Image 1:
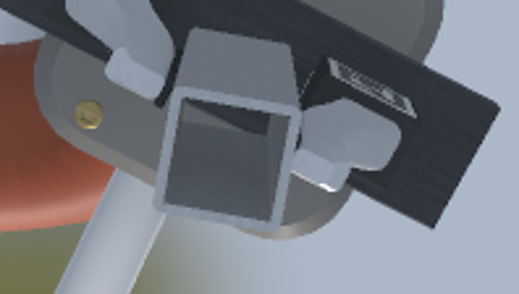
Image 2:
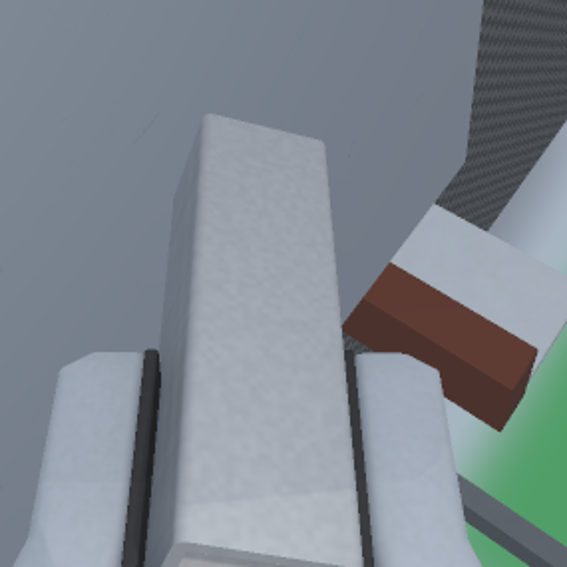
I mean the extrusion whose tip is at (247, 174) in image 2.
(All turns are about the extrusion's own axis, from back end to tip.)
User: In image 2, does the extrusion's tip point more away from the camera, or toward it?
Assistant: away
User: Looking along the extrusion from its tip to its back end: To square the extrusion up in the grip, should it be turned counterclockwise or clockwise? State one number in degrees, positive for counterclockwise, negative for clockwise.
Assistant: -17
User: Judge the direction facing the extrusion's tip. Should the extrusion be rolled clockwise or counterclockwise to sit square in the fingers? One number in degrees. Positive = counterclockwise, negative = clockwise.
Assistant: -17
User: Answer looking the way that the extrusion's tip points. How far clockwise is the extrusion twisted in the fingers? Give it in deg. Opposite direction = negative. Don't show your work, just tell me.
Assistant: 17
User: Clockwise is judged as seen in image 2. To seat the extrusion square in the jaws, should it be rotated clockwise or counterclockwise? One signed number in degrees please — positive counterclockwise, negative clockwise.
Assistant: 17
